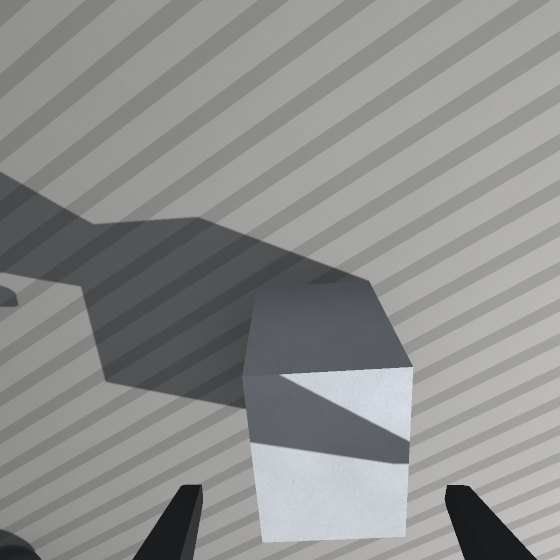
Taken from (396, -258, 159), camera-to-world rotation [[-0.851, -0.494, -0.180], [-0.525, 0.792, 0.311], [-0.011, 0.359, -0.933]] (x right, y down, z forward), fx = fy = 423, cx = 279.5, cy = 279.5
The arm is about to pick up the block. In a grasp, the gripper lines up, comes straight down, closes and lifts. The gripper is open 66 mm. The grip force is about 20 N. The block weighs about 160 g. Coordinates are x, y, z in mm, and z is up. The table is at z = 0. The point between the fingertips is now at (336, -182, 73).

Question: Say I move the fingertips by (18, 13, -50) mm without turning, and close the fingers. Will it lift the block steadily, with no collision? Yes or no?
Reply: No

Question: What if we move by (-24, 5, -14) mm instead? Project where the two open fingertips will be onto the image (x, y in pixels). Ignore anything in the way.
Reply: (270, 494) and (480, 495)
